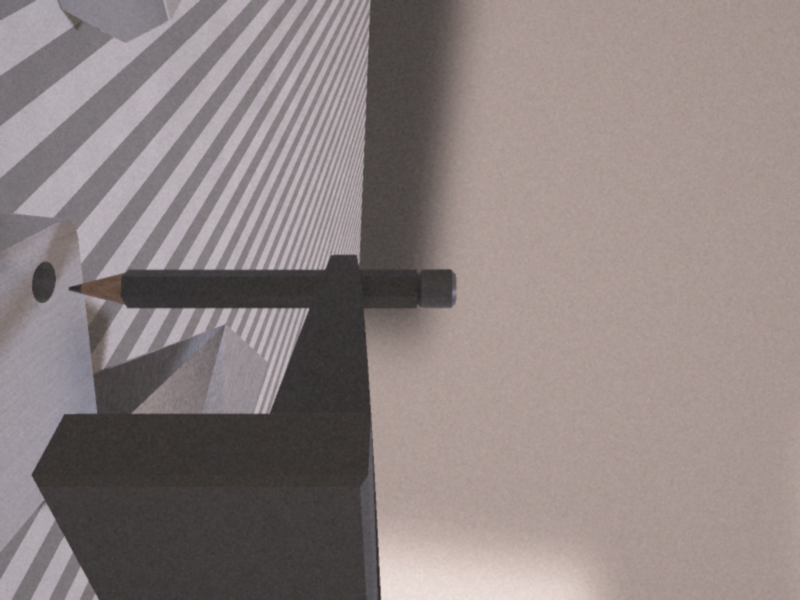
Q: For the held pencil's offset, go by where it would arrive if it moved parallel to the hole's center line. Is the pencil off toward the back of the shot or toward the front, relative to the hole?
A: Toward the back
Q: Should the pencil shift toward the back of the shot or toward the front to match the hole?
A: Toward the front
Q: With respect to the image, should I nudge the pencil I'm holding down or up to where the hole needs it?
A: up
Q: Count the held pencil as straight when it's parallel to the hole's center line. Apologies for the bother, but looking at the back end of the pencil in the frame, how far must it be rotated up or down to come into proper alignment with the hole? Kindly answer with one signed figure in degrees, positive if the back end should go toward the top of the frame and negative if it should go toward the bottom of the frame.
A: -6°
